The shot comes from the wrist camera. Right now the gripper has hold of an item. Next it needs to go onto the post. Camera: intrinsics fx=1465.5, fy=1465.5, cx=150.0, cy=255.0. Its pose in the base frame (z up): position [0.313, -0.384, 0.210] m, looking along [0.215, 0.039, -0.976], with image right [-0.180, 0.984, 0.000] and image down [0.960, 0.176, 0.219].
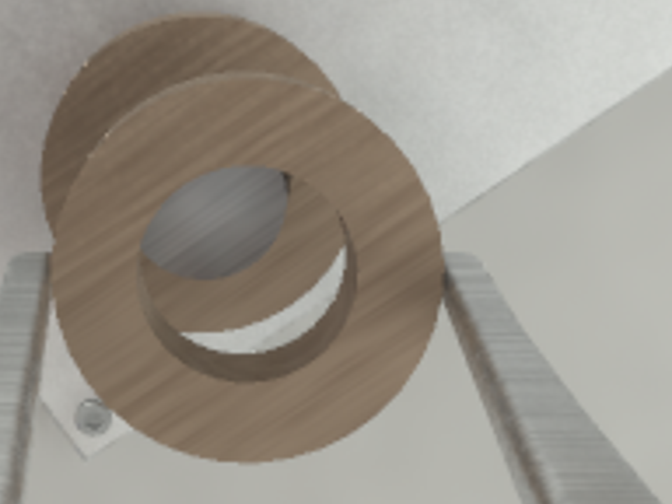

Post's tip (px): (205, 200)
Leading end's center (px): (242, 253)
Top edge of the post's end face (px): (206, 120)
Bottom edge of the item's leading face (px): (240, 428)
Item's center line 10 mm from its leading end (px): (245, 270)
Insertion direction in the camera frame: [0.00, -0.22, 0.98]
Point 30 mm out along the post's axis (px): (216, 254)
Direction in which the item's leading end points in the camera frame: [0.03, -0.18, 0.98]
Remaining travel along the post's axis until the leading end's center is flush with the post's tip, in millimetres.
Can't tell exactly when looking along the axis: about 3 to 21 mm. A look from the side would help.
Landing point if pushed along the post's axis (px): (238, 239)
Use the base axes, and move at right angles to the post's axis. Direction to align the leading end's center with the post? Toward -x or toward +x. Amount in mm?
-x, 4.0 mm
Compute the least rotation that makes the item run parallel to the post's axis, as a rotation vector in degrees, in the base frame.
[-2, 2, 0]
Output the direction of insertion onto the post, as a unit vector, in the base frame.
[0.00, 0.00, -1.00]
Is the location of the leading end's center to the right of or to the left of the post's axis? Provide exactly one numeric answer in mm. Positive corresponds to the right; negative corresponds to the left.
4.1
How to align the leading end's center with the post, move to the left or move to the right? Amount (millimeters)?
Left, 4.1 mm
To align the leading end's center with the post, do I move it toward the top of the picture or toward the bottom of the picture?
Up
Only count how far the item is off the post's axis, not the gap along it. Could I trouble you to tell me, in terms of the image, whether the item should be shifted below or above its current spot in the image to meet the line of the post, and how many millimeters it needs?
Above, 4.8 mm
